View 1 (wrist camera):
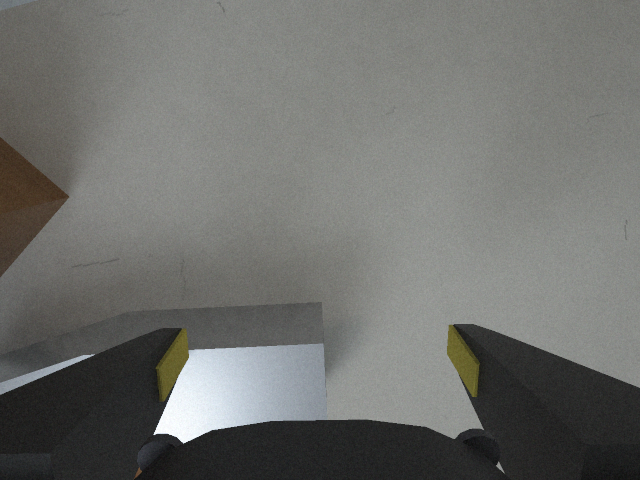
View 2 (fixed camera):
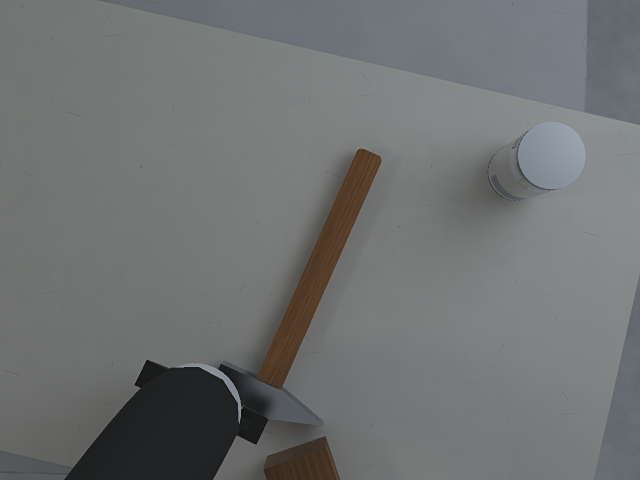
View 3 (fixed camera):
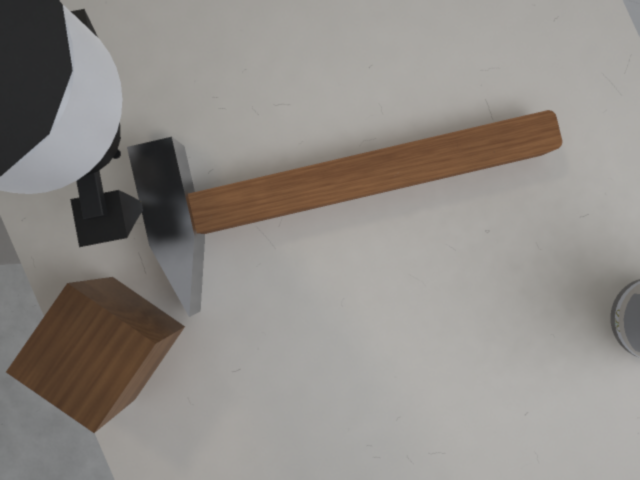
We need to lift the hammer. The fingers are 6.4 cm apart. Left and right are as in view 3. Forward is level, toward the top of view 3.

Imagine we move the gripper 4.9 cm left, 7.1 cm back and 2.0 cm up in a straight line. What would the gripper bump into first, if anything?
The cube
